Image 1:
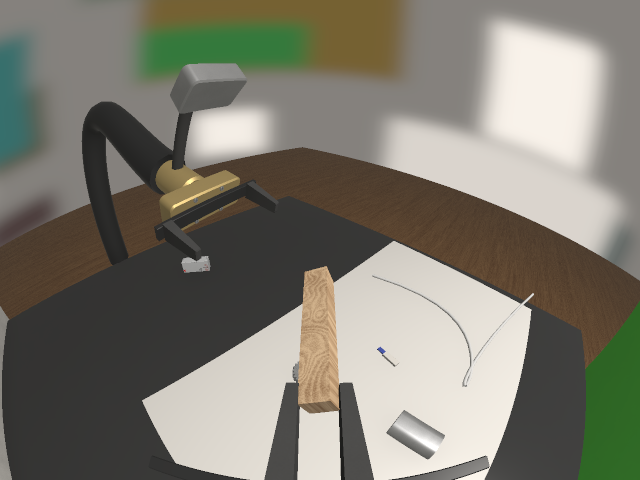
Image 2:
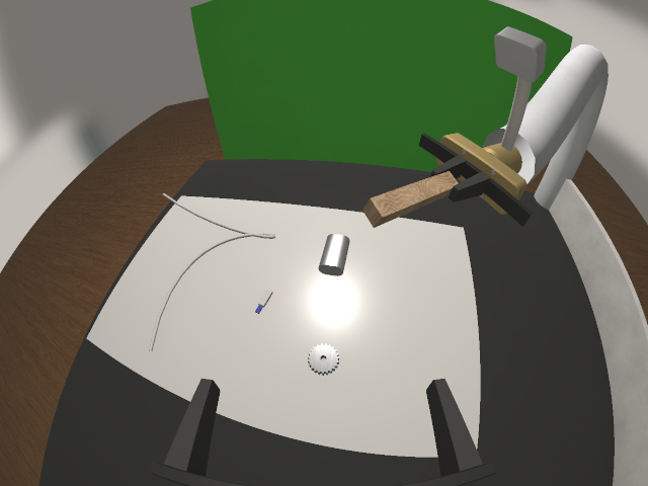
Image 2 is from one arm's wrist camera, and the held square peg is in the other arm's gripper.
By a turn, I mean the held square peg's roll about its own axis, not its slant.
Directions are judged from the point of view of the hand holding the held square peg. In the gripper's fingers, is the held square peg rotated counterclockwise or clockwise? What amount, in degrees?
Counterclockwise, 20°
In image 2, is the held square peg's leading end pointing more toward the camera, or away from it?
Toward
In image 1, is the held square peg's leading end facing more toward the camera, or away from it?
Away
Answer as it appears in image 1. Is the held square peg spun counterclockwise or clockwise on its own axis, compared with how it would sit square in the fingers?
Counterclockwise
